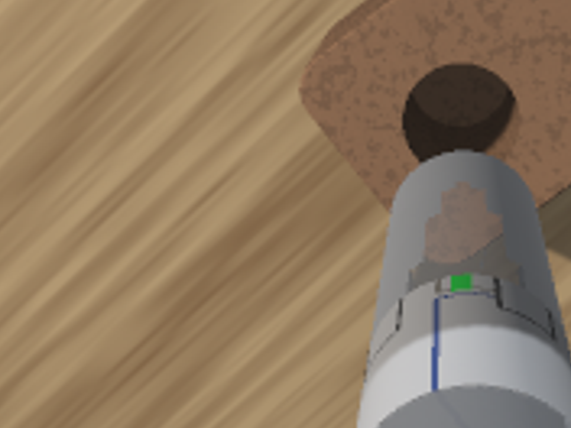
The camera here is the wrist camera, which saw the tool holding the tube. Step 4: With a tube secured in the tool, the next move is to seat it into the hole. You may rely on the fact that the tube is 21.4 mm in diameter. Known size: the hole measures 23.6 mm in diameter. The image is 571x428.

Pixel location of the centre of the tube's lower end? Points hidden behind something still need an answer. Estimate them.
(463, 221)

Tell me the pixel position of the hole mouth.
(461, 121)

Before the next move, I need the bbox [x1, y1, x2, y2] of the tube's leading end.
[397, 156, 529, 283]

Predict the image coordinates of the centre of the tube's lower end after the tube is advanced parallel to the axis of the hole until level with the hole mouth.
(459, 117)

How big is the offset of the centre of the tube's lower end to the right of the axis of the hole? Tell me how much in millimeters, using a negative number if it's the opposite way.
0

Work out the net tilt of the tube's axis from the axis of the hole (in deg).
0°
